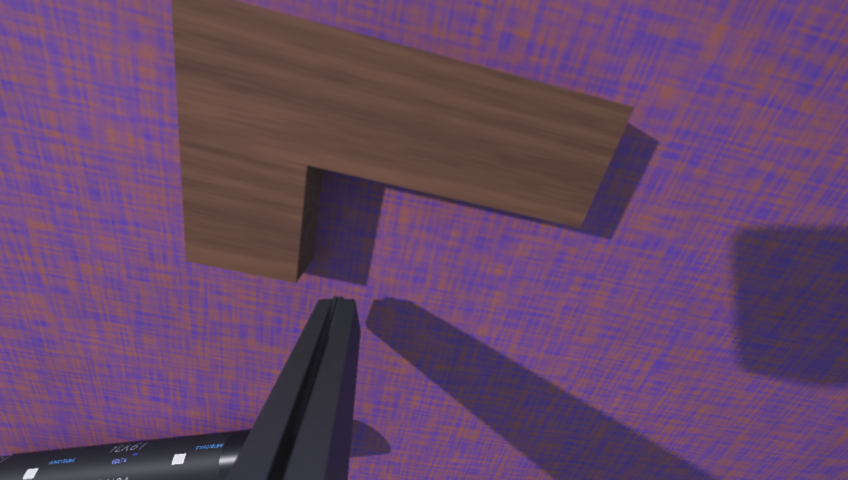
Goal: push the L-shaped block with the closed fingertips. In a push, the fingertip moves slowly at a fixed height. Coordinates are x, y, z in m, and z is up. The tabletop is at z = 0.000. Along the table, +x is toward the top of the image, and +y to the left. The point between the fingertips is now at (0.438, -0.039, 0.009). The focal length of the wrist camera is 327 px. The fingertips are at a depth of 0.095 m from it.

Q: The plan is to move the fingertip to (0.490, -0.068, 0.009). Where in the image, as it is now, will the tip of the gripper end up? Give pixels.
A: (445, 121)

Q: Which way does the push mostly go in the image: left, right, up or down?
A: up

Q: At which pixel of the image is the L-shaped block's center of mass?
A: (364, 143)

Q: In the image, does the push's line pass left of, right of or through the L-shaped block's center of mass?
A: Right of it

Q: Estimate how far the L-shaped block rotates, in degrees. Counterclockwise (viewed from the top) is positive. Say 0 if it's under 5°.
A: 23

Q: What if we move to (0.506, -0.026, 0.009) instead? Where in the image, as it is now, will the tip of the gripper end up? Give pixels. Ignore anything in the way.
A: (248, 43)

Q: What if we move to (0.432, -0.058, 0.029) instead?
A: (405, 384)
